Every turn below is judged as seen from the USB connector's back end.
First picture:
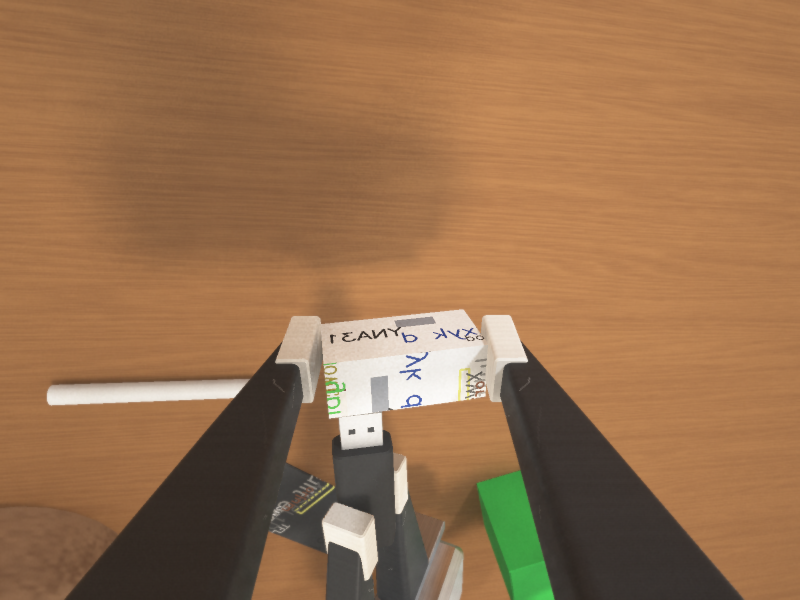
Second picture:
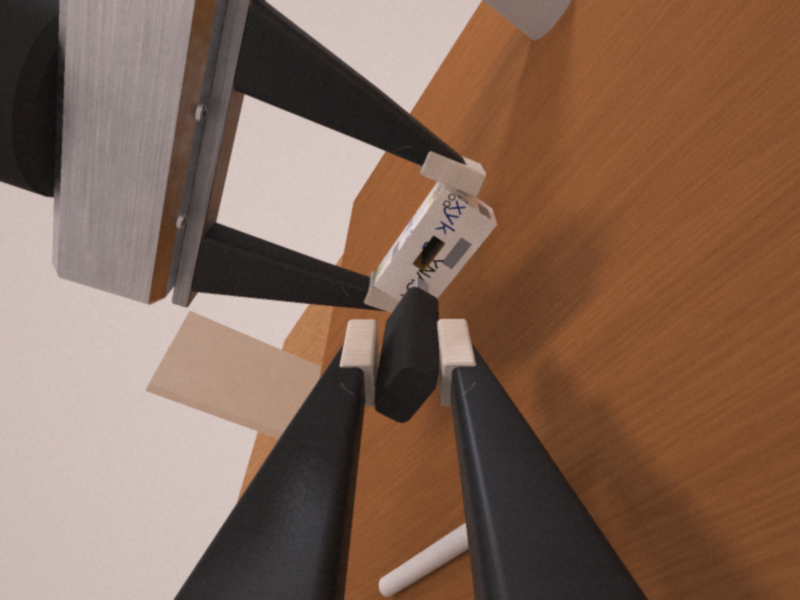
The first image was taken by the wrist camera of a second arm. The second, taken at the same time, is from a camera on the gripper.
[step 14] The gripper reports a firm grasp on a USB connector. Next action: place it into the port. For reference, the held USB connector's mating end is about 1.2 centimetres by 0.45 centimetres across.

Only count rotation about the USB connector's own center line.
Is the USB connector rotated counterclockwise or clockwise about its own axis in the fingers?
clockwise

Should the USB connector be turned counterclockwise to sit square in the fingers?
yes
